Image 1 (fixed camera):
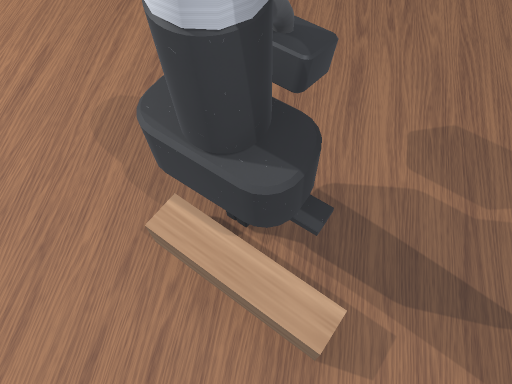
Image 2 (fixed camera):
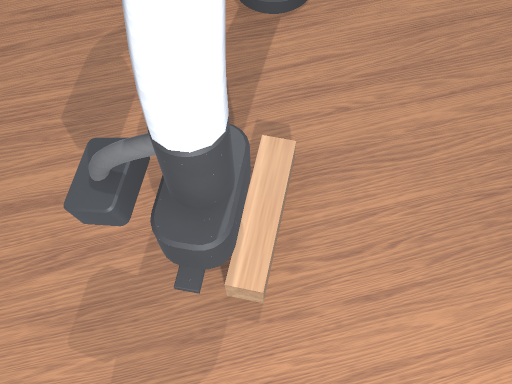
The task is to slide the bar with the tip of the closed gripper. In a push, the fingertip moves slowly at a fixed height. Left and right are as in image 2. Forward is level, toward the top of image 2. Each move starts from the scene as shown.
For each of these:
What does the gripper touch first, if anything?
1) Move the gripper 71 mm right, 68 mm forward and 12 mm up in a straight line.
The bar
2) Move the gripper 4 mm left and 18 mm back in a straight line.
Nothing
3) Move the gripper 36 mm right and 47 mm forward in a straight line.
The bar
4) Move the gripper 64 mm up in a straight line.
Nothing
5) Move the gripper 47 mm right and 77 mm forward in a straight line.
The bar
